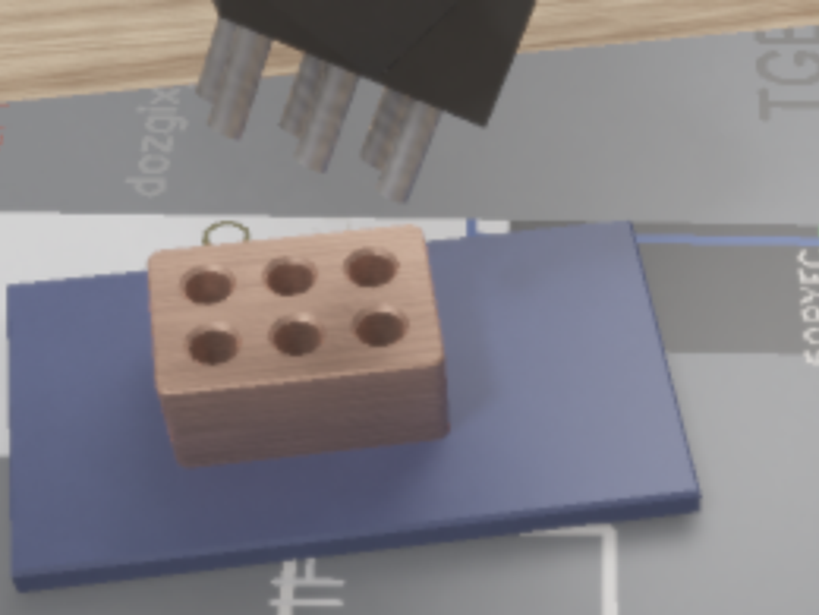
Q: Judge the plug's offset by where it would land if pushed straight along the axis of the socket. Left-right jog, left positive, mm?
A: 4.7 mm

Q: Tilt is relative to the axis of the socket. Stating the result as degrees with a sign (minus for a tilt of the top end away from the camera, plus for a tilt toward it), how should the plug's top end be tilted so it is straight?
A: +20°

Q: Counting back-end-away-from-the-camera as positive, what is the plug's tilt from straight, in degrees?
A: 20 degrees

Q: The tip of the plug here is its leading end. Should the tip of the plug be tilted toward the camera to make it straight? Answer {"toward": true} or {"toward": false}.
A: {"toward": false}

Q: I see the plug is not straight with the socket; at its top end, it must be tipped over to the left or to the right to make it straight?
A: It must be tipped to the left.

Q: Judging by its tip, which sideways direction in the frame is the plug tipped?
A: Left

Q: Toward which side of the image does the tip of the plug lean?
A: Left

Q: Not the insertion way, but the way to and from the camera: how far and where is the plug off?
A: 6.9 mm too far from the camera
